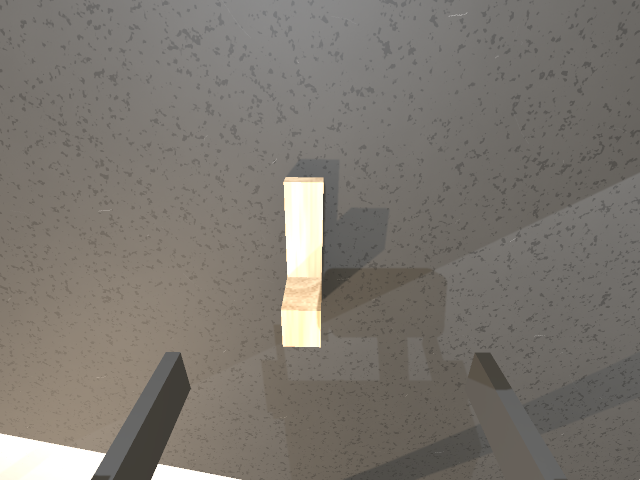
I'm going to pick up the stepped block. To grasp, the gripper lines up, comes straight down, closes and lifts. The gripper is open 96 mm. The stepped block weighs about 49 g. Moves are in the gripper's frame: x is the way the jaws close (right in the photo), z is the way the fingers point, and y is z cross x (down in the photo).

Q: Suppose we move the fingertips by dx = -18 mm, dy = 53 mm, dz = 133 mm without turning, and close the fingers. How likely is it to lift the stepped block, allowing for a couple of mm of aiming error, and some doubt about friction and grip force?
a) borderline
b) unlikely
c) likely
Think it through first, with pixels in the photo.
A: Open fingertips: (243, 279) and (364, 279)
Their height above the table: 22 mm
Way in: clear.
The fingers overlap it by 34 mm from their tips.
Width at the pads: 28 mm
Once gripped, the pads press on it head-on.
Weight: about 49 g
Center of mass: (303, 279), 4 mm horizontally from the middle of where it's gripped
The pads can hold that.
Answer: c

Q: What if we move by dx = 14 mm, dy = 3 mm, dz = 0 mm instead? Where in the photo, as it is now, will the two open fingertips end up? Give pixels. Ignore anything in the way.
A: (228, 374) and (507, 374)

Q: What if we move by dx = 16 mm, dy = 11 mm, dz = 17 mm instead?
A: (248, 354) and (486, 354)

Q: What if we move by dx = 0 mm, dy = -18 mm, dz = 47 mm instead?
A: (219, 255) and (433, 254)

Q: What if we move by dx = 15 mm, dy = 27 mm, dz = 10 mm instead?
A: (246, 396) and (483, 396)

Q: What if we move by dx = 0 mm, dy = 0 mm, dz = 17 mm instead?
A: (203, 333) and (450, 333)

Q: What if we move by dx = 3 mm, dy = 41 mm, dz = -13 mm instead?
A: (203, 476) and (468, 478)

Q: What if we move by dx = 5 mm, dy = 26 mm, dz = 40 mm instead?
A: (238, 340) and (433, 340)

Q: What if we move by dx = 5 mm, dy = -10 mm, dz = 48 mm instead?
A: (233, 270) and (441, 269)
